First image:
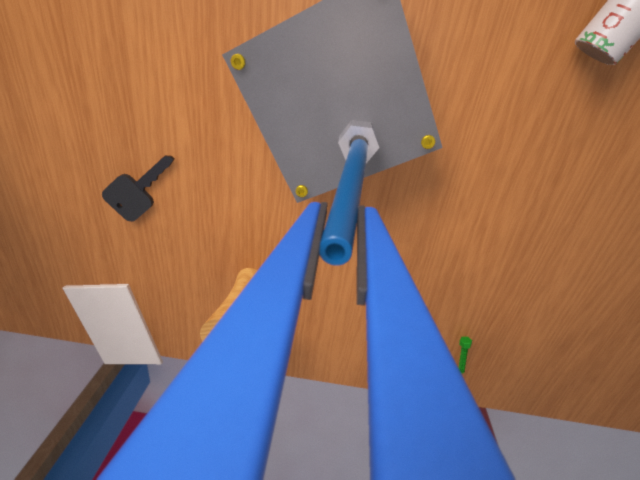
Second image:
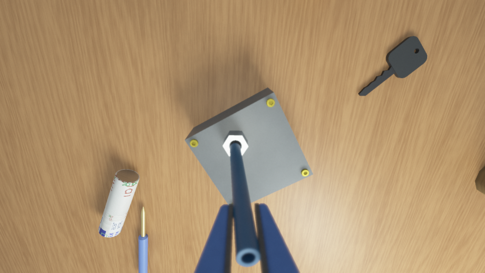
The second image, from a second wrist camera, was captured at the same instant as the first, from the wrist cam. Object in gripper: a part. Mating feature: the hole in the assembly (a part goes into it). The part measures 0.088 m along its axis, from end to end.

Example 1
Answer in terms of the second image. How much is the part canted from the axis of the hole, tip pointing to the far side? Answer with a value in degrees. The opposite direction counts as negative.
0.2
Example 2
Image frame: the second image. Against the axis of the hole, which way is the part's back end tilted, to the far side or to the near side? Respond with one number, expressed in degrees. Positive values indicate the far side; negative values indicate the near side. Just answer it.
-0.2
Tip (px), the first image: (359, 148)
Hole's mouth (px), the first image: (358, 145)
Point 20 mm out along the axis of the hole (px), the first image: (358, 158)
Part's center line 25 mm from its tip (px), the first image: (355, 165)
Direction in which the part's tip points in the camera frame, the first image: [0.16, -0.49, 0.86]
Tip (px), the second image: (235, 148)
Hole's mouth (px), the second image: (235, 146)
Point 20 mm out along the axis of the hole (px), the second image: (235, 157)
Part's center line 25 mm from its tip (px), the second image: (237, 164)
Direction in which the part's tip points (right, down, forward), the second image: [-0.08, -0.33, 0.94]
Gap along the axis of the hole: 4.4 mm
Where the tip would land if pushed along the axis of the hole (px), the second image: (235, 146)
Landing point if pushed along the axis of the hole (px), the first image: (359, 145)
